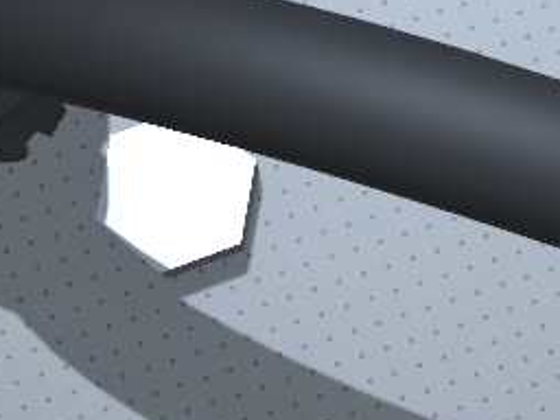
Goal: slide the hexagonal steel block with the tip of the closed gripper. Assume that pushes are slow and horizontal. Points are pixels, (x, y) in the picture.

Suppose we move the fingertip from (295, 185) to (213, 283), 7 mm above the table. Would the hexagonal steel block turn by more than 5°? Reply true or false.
true
